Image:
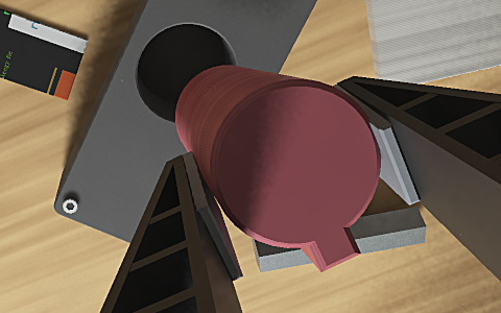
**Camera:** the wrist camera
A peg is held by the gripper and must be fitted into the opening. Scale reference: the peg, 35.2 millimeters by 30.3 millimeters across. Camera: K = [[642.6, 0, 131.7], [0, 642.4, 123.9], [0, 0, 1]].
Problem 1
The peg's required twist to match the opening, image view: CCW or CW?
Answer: CCW

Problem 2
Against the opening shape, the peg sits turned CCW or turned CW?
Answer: CW

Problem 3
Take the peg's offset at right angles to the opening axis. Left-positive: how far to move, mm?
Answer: 9.2 mm

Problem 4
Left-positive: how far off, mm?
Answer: -9.2 mm

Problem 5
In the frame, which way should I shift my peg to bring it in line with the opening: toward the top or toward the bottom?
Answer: top

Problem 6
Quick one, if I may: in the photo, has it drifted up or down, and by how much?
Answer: Down, 6.8 mm

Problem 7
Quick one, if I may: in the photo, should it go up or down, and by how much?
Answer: Up, 6.8 mm

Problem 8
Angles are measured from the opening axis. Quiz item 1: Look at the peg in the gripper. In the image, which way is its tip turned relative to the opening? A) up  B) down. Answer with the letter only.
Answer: B

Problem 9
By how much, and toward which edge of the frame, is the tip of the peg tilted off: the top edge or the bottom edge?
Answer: 10° toward the bottom edge
